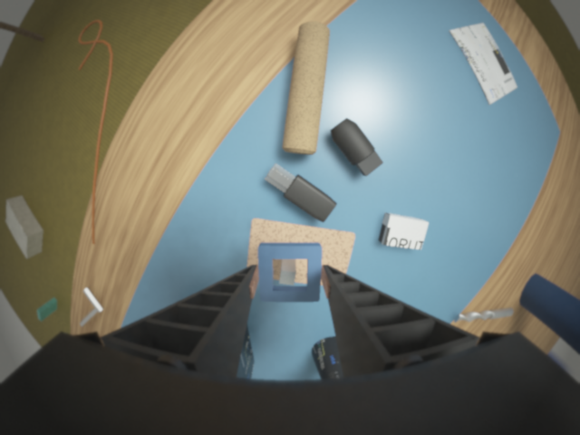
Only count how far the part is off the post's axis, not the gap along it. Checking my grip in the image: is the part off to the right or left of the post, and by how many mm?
Right, 1 mm
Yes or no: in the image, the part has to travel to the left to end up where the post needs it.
Yes
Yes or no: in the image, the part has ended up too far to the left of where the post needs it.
No
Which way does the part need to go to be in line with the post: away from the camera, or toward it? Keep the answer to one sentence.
It needs to go away from the camera.
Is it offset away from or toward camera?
Toward
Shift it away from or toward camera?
Away
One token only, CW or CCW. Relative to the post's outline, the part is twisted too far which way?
CCW
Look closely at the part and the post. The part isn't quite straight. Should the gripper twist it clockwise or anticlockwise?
clockwise
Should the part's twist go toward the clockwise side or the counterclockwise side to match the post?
clockwise
